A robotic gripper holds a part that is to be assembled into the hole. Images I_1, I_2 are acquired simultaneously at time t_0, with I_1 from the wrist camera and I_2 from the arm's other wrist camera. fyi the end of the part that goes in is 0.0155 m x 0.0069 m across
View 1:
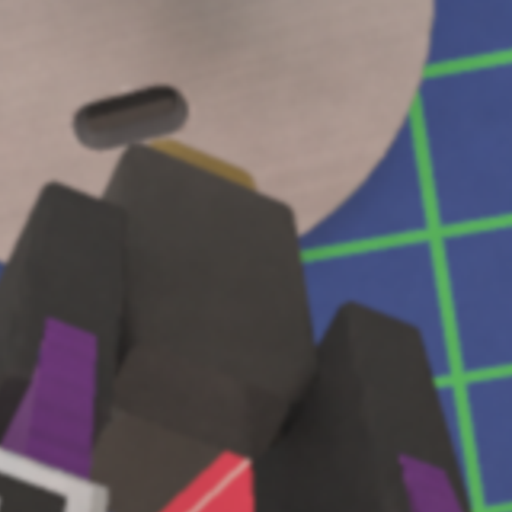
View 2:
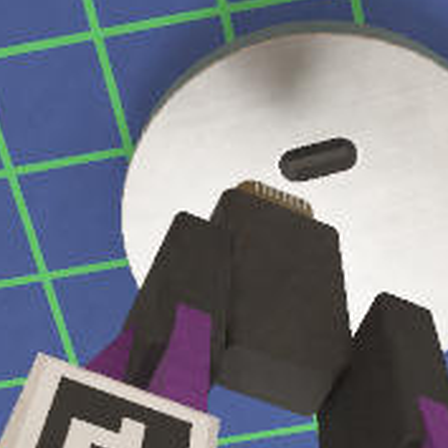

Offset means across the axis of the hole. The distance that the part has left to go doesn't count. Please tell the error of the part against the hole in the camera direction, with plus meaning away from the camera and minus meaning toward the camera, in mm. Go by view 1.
-1.0 mm

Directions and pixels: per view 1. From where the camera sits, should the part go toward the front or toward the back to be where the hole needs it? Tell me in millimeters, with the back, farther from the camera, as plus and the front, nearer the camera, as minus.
+1.0 mm

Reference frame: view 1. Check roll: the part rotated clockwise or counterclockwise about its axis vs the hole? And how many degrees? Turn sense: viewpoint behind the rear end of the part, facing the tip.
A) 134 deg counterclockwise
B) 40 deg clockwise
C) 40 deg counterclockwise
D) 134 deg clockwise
B

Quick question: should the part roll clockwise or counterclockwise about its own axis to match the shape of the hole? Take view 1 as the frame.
Counterclockwise

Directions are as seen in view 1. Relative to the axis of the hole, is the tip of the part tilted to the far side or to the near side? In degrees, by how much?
Far side, 3 deg
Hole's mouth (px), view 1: [130, 118]
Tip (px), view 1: [197, 177]
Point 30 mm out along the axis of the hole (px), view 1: [118, 230]
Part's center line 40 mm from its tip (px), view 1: [198, 362]
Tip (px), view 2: [272, 204]
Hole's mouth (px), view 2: [318, 160]
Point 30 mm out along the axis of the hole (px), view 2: [326, 234]
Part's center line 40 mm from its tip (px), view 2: [272, 350]
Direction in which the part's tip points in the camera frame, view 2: [0.00, -0.36, 0.93]
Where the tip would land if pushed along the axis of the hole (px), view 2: [273, 162]
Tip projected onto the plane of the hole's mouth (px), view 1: [196, 114]
